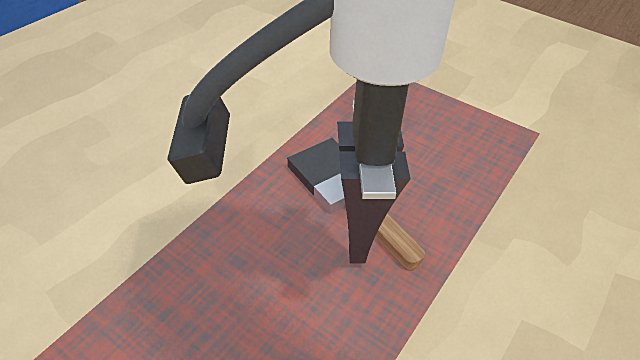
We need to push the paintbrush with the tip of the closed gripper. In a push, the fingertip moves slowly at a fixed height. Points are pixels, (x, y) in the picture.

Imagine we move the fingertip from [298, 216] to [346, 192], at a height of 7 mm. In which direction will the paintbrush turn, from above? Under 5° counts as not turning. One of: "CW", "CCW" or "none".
none
